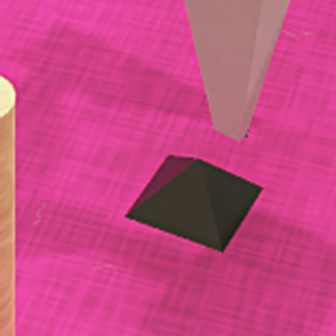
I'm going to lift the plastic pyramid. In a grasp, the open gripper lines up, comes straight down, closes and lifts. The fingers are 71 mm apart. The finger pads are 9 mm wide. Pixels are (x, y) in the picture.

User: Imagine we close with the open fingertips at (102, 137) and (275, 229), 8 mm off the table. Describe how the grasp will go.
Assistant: It slips out of the fingers as they lift.
